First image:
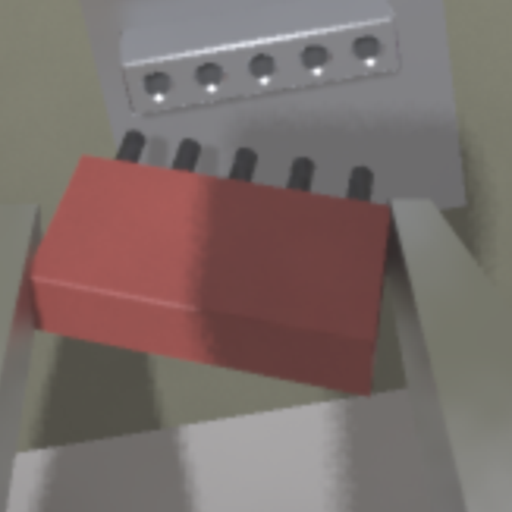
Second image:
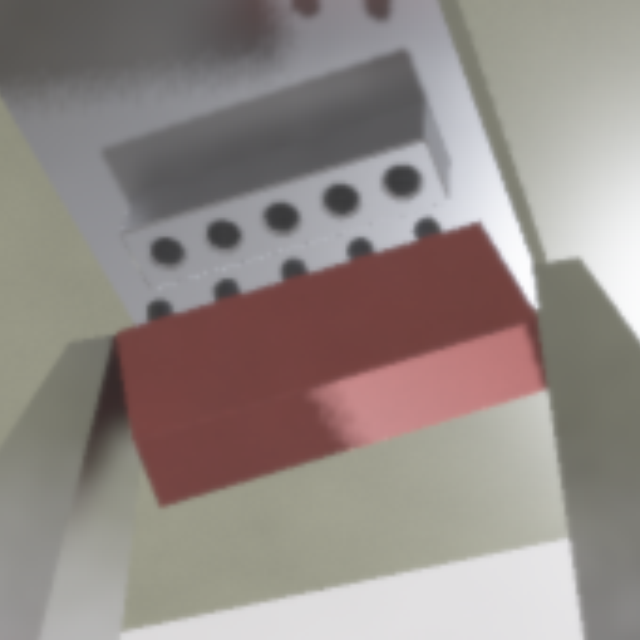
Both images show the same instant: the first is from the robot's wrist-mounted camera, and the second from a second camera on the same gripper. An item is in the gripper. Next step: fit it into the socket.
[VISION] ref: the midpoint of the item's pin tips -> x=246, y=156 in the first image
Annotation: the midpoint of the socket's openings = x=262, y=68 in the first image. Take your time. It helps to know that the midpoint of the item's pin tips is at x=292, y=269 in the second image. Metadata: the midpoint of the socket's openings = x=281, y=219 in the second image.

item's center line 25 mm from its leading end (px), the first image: x=203, y=303
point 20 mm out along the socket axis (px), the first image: x=276, y=159
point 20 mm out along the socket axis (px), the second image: x=264, y=316
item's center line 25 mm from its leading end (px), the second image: x=337, y=389
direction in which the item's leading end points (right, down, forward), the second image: [-0.18, -0.58, 0.79]
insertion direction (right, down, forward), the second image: [0.08, -0.68, 0.73]
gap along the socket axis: 16 mm
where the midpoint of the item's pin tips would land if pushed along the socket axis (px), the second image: x=304, y=195
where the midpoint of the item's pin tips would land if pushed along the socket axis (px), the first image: x=238, y=84
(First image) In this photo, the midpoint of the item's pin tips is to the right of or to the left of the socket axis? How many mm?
left, 4 mm
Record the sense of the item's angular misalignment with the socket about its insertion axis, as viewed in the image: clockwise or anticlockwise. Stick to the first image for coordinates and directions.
clockwise
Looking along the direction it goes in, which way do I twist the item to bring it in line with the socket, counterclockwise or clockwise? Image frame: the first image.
Twist it 9° counterclockwise.
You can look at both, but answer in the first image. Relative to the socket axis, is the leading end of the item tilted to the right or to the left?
right
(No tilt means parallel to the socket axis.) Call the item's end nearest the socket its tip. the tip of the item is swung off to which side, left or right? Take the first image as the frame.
right
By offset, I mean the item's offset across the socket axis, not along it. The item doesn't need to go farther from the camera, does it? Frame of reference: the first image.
No, it doesn't.
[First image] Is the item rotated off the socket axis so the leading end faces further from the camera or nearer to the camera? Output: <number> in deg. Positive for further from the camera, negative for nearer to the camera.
-1
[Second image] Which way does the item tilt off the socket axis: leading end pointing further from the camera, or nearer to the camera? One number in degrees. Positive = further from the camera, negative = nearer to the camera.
9
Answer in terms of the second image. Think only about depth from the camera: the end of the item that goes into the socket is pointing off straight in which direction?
Away from the camera
